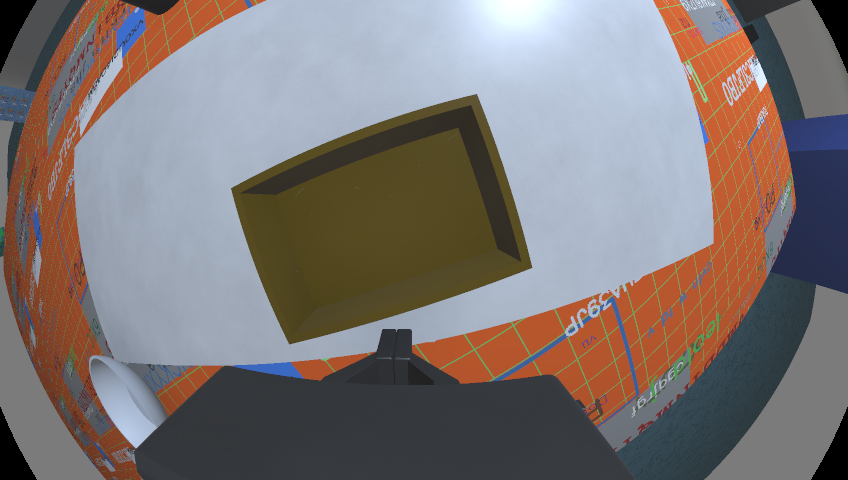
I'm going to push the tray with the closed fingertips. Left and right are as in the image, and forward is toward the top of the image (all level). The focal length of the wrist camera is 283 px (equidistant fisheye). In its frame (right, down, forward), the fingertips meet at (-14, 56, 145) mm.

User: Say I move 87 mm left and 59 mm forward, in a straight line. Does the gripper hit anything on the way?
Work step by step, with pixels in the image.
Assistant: Path of the gripper's tip: (397, 344) to (241, 237)
Height above the table: 7 mm to 7 mm
After 19 mm, a finger hits the tray at (323, 335).
Answer: Yes

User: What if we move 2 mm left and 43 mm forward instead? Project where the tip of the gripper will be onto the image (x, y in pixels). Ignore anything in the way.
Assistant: (390, 266)
